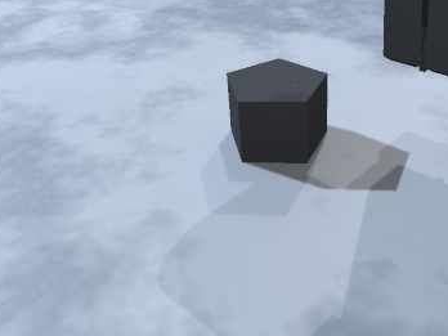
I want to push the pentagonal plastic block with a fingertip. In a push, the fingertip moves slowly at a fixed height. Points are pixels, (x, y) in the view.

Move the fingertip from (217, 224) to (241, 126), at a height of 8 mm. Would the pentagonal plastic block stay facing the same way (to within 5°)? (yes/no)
no
